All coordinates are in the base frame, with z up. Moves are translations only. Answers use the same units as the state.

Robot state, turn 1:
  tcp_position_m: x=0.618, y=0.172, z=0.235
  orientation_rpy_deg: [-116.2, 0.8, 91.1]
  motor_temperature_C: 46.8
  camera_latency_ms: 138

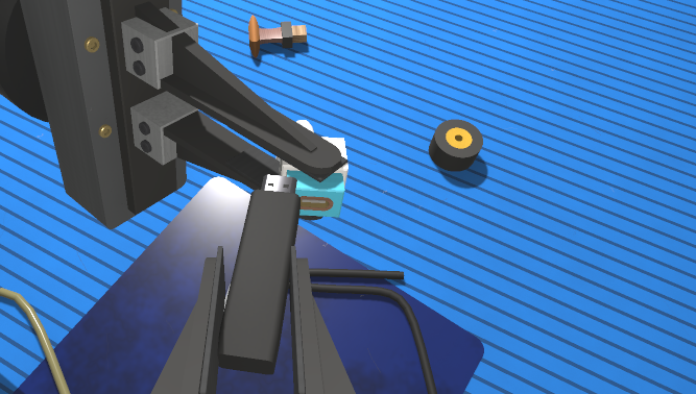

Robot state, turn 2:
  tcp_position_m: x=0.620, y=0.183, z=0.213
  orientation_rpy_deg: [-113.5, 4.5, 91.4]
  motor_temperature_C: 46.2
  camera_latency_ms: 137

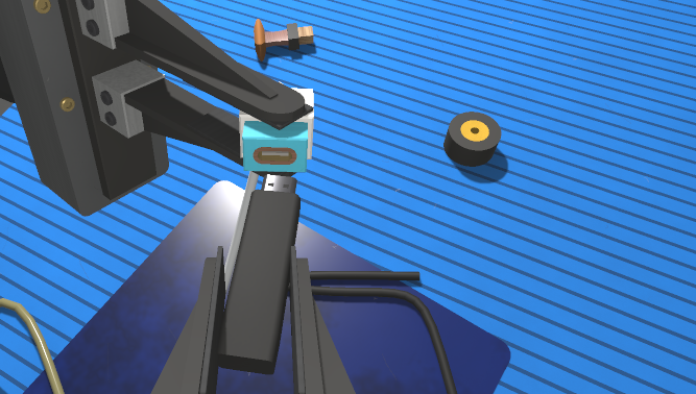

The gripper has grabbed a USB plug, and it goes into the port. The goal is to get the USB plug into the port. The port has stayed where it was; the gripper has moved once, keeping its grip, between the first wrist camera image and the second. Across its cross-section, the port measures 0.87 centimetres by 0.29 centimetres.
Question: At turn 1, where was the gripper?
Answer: x=0.618, y=0.172, z=0.235

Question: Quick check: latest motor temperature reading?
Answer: 46.2 C

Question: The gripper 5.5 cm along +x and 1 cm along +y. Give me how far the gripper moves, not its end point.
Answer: x=0.055, y=0.010, z=0.000
